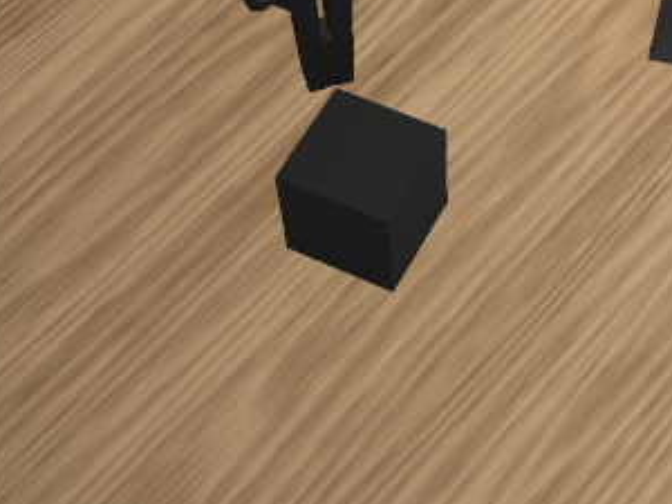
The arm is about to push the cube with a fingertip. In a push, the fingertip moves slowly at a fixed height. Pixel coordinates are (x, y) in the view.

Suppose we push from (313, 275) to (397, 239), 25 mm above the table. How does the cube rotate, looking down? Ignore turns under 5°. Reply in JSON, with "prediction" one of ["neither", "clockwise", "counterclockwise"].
{"prediction": "counterclockwise"}

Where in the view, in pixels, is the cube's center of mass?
(364, 190)
